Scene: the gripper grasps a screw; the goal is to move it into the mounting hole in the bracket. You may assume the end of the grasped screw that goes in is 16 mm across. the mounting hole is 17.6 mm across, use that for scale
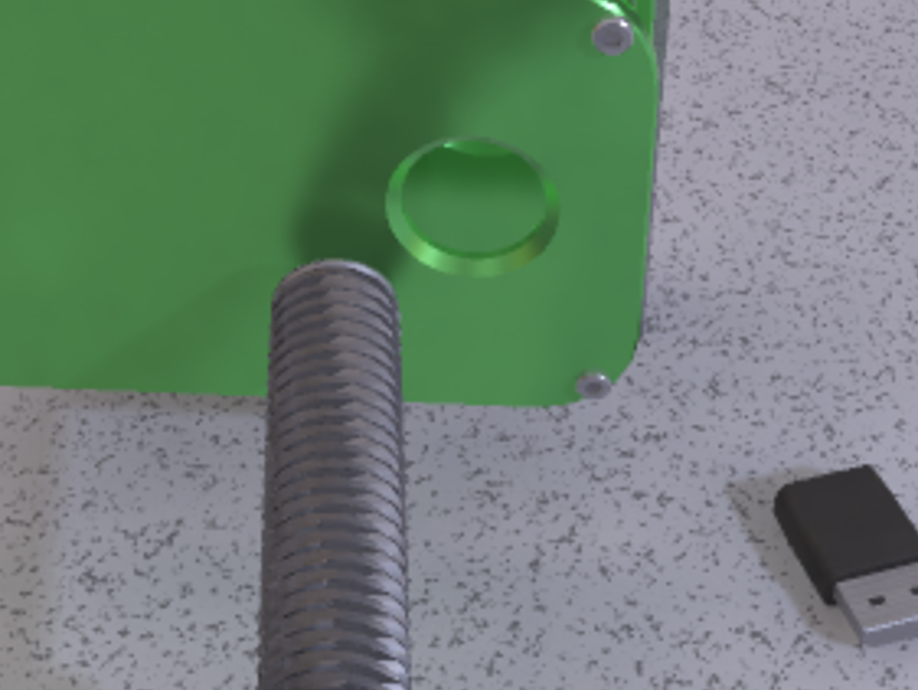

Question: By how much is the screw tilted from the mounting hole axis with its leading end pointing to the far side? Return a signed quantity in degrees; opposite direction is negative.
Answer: -2
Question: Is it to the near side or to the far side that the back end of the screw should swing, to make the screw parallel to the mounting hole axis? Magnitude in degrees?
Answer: 2 degrees to the near side
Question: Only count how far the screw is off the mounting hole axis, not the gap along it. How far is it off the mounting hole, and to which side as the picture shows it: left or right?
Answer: 14.7 mm to the left
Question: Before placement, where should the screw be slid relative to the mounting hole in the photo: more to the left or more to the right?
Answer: It should be slid more to the right.
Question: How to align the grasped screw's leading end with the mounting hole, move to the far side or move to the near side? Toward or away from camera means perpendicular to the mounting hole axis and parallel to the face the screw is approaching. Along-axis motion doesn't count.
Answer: Near side
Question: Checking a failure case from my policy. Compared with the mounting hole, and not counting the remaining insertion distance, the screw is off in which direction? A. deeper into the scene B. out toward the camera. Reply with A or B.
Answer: A
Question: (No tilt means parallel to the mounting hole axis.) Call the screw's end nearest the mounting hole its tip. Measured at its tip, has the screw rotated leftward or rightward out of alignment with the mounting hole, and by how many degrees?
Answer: Leftward, 7°
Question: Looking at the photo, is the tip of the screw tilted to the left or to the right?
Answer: To the left.
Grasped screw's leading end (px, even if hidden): [335, 303]
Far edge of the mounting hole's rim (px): [462, 265]
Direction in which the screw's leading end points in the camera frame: [-0.05, -0.75, 0.66]
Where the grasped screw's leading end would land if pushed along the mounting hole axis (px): [340, 275]
